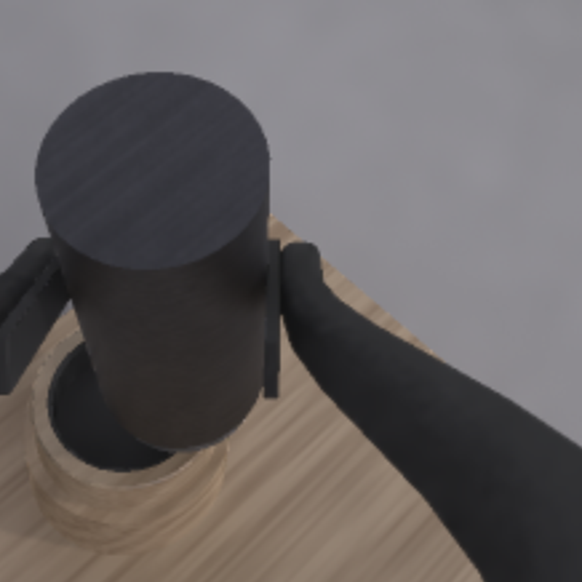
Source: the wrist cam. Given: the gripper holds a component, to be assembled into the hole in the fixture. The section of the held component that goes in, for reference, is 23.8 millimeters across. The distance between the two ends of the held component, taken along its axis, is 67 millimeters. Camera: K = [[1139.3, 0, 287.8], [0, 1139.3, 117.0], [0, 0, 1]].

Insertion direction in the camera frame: [-0.09, 0.65, 0.76]
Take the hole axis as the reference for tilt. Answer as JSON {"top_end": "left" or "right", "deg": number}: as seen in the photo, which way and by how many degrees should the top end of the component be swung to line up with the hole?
{"top_end": "right", "deg": 5}
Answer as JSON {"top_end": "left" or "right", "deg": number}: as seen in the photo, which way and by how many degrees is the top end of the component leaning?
{"top_end": "left", "deg": 5}
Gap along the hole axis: 3.6 mm
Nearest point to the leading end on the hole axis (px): (126, 386)
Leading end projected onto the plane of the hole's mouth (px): (184, 397)
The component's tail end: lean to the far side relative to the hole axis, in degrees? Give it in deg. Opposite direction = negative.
-5
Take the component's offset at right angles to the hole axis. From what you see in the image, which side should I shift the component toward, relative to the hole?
The left
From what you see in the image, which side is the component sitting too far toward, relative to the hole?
The right
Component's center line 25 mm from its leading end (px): (175, 322)
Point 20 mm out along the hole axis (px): (125, 336)
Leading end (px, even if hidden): (185, 387)
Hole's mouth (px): (126, 396)
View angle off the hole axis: 27°
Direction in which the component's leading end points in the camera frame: [-0.02, 0.58, 0.82]
